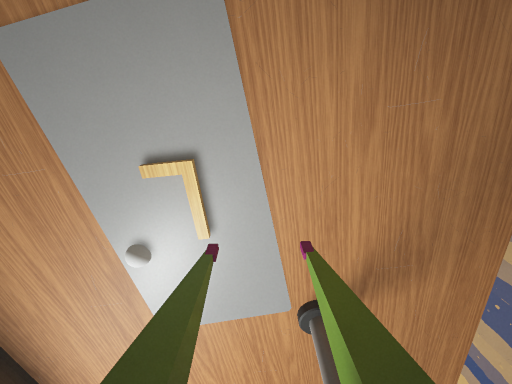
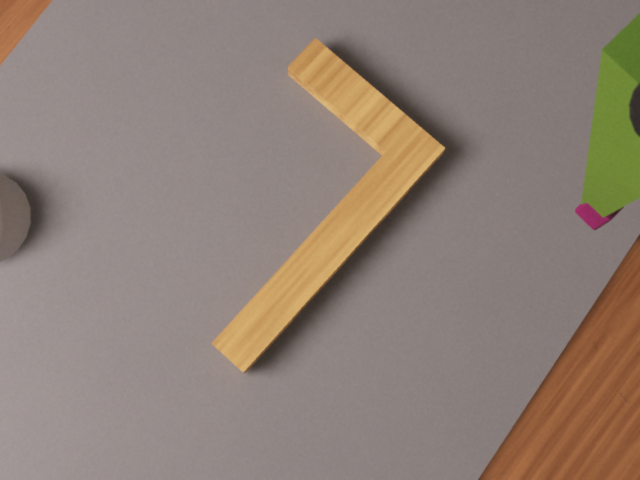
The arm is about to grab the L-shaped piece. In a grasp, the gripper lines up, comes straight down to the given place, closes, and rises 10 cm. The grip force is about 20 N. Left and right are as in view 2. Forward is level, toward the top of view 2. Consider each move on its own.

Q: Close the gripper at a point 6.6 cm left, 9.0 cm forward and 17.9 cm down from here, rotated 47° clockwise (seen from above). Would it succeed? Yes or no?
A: No

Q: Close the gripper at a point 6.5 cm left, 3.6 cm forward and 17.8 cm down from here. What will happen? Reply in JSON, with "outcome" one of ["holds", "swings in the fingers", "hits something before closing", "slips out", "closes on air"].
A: {"outcome": "hits something before closing"}

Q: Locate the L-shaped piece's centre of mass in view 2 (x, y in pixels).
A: (336, 199)
